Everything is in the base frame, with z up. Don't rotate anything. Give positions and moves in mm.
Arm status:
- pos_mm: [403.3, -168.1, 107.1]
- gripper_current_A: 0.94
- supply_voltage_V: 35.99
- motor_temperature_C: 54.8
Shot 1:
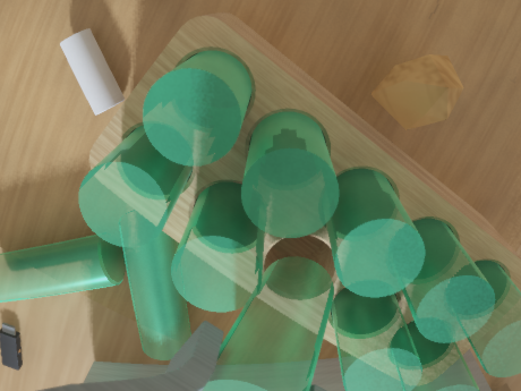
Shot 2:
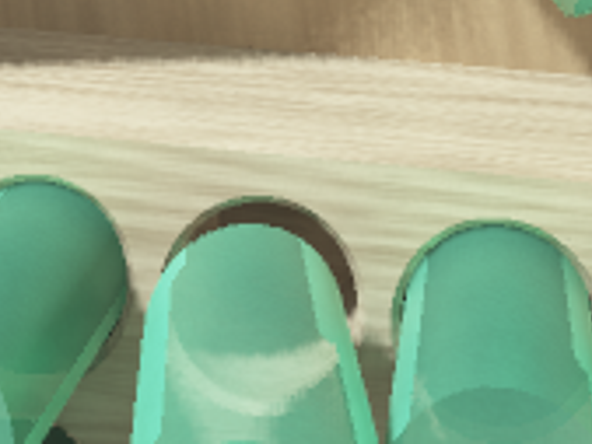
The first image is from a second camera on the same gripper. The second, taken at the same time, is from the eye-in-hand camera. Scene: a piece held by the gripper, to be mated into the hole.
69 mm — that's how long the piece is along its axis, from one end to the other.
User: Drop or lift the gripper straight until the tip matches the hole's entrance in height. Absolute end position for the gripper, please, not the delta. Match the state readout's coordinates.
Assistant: [403.3, -168.1, 96.6]
